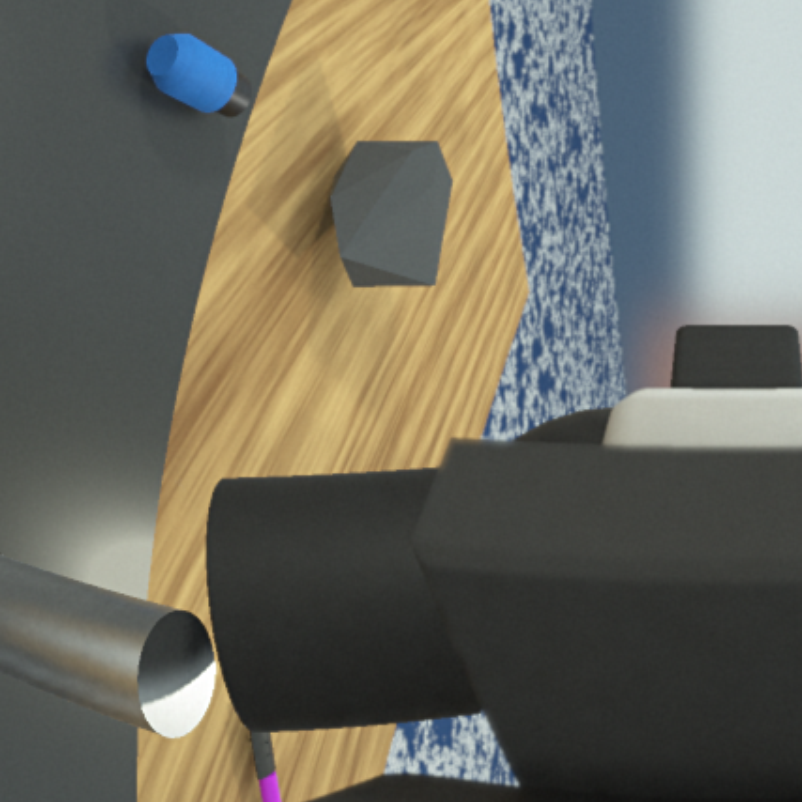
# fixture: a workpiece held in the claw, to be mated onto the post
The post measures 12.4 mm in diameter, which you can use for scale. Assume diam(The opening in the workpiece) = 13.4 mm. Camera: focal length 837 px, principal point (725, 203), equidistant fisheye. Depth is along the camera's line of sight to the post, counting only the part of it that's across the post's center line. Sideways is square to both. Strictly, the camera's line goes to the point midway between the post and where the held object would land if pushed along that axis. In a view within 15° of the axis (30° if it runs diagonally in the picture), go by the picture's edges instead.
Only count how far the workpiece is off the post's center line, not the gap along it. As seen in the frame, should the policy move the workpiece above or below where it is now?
Below
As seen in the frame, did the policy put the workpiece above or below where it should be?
Above
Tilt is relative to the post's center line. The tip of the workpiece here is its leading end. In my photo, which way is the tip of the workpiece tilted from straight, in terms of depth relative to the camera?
Toward the camera
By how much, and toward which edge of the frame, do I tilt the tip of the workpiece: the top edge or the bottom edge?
15° toward the top edge
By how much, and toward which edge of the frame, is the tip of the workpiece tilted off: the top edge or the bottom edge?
15° toward the bottom edge
